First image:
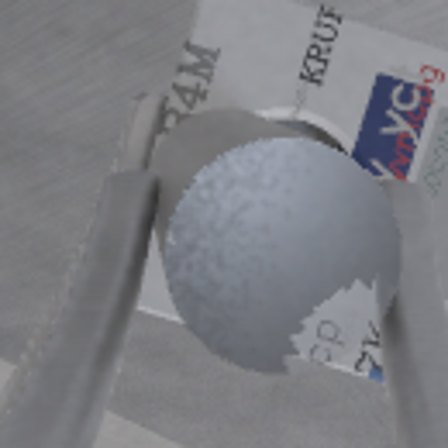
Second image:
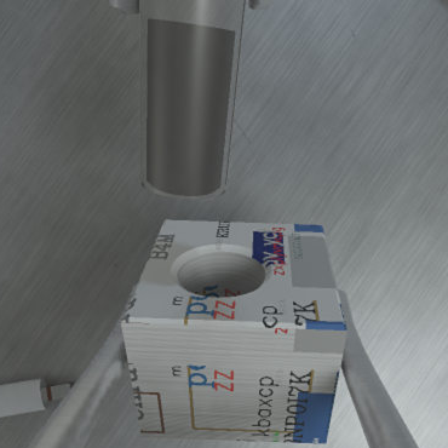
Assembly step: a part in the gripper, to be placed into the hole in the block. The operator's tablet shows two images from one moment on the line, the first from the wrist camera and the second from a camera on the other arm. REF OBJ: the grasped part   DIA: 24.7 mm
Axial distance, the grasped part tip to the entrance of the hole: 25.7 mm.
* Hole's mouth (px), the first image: (282, 197)
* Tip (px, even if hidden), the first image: (225, 185)
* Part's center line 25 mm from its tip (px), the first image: (240, 204)
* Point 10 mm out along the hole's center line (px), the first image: (283, 204)
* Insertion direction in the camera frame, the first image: [-0.03, -0.14, 0.99]
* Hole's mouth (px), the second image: (221, 268)
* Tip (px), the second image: (183, 186)
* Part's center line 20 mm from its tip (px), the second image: (187, 113)
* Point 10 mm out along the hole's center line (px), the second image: (221, 240)
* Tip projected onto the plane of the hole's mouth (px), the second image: (188, 263)
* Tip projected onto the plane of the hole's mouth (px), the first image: (229, 167)

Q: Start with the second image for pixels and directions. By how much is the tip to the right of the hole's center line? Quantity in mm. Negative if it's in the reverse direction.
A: -10

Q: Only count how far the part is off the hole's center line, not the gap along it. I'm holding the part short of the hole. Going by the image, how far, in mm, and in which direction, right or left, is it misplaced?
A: 10 mm, left

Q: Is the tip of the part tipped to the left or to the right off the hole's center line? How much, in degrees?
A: Left, 6 degrees

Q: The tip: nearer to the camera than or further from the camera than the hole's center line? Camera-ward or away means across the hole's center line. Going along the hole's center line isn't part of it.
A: Further

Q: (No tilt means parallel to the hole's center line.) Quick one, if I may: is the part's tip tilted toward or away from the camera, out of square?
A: Toward

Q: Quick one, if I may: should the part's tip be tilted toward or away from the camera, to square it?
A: Away

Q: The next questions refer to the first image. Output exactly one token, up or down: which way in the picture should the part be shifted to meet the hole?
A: down
